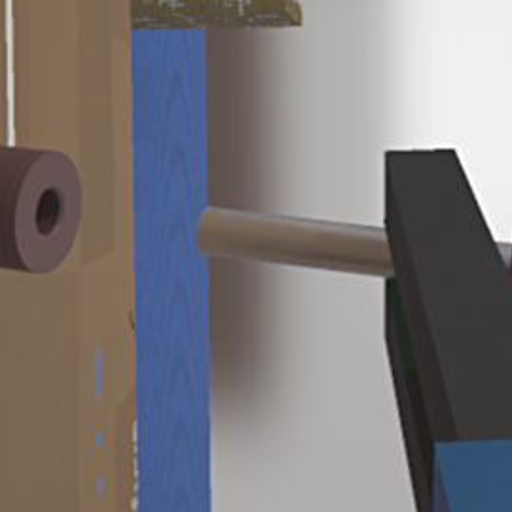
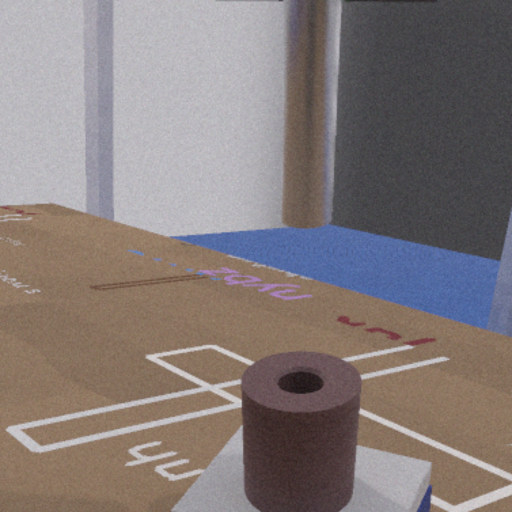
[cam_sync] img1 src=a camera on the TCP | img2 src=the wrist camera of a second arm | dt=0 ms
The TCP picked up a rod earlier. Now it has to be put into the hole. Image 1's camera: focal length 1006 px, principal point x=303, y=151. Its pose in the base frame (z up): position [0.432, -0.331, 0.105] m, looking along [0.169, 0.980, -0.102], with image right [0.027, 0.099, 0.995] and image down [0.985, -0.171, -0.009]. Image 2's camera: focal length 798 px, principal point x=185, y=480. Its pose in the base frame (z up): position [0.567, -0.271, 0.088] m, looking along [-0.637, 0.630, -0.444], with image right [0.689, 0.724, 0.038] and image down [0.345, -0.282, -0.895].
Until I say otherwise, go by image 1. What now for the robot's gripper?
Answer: Move the rod 0.0006 m closer to the camera. Then slide it straight in.
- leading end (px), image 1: x=206, y=230
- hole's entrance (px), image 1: x=50, y=212
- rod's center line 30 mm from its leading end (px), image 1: x=365, y=250
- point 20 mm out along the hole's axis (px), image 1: x=145, y=224
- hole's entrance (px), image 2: x=300, y=379
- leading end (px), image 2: x=306, y=219
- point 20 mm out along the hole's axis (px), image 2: x=303, y=284
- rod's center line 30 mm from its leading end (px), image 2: x=311, y=23
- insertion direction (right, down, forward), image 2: [0.07, 0.79, 0.61]
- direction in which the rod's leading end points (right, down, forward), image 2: [0.07, 0.79, 0.61]
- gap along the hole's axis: 0.0318 m
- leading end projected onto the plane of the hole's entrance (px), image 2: x=302, y=378
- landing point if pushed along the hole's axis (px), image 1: x=52, y=211
